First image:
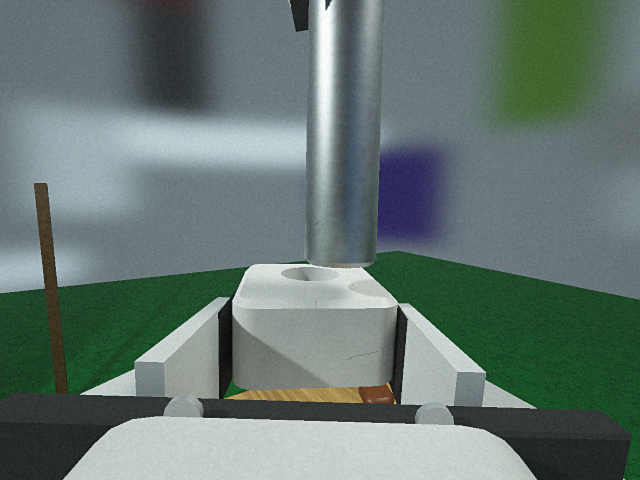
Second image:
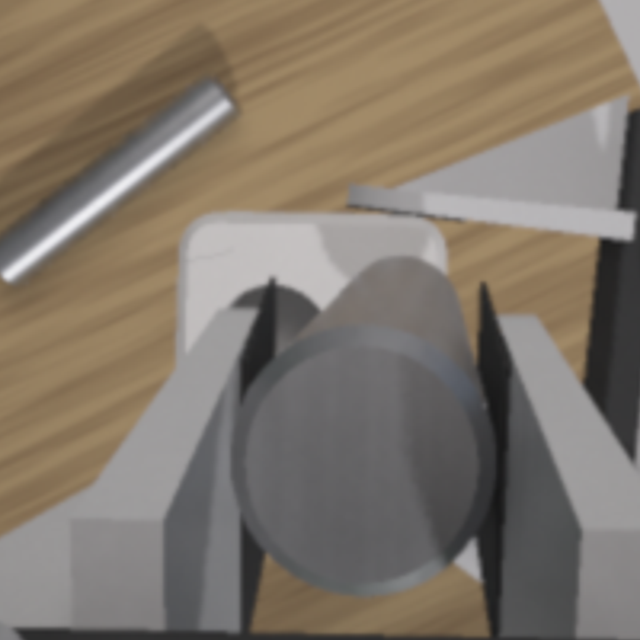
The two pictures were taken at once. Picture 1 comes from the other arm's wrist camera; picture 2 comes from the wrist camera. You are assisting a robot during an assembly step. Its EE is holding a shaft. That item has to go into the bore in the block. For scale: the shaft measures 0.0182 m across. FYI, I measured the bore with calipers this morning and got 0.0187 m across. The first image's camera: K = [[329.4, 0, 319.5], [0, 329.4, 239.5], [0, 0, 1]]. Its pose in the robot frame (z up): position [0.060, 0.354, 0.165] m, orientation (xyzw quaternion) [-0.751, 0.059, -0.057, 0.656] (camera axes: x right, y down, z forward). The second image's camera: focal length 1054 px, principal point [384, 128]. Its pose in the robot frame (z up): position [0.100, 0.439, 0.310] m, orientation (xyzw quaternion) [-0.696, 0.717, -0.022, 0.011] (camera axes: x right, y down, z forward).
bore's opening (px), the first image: [310, 273]
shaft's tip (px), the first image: [339, 263]
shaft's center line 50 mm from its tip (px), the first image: [345, 60]
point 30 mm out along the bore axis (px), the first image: [313, 177]
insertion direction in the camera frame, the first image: [-0.04, 0.99, 0.14]
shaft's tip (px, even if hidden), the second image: [401, 314]
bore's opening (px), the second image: [272, 343]
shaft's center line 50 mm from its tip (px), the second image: [387, 367]
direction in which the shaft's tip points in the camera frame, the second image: [0.05, 0.07, 1.00]
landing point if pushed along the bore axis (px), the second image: [399, 309]
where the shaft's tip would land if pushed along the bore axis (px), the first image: [338, 292]
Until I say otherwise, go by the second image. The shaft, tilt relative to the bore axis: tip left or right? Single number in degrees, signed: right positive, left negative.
4
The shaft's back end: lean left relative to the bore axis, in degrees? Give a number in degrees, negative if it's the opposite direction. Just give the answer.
4
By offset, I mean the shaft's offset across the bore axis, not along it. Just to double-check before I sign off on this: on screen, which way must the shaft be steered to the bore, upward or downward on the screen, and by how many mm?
Downward, 5 mm
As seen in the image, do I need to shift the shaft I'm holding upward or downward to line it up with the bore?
downward
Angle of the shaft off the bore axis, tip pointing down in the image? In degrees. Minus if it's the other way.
0
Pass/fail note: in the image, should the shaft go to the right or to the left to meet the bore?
To the left
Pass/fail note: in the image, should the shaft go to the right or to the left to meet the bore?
To the left
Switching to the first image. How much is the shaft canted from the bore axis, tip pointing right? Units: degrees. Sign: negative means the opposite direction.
1
